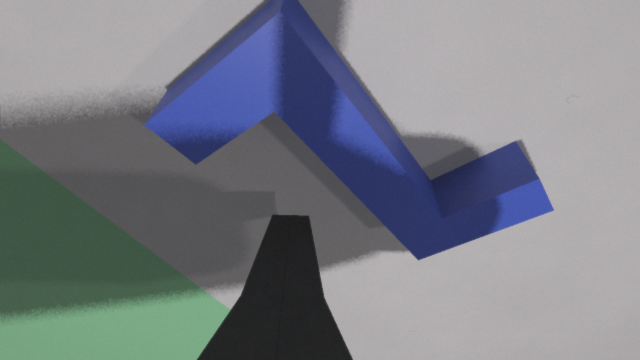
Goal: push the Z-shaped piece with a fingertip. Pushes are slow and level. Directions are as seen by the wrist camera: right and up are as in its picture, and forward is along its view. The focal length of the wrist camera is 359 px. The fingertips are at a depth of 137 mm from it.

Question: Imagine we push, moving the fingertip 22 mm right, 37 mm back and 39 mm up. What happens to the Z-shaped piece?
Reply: It slides, and turns clockwise by about 25° (seen from above).
